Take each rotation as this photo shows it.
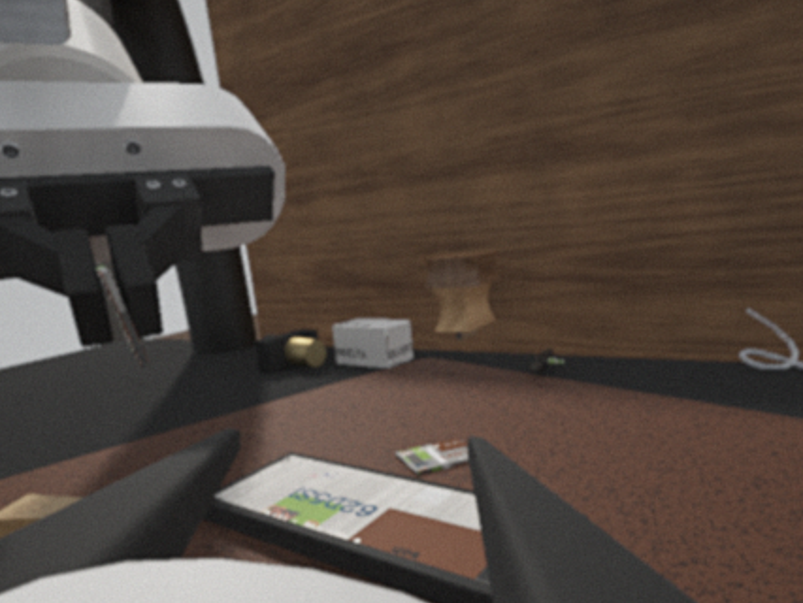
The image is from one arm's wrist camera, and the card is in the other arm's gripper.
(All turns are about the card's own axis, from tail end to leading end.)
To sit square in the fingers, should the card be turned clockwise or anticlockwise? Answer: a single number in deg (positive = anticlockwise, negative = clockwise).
-11

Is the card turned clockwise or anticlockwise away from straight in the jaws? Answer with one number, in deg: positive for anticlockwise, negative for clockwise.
11

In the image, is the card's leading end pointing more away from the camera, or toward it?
Toward
